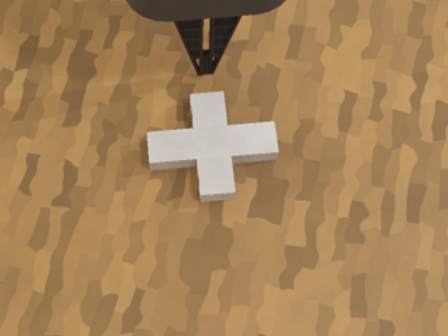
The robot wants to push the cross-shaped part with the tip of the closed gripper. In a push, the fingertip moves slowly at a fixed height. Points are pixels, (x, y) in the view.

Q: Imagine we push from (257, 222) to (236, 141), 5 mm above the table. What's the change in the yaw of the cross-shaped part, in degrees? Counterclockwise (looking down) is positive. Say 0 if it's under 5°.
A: 17
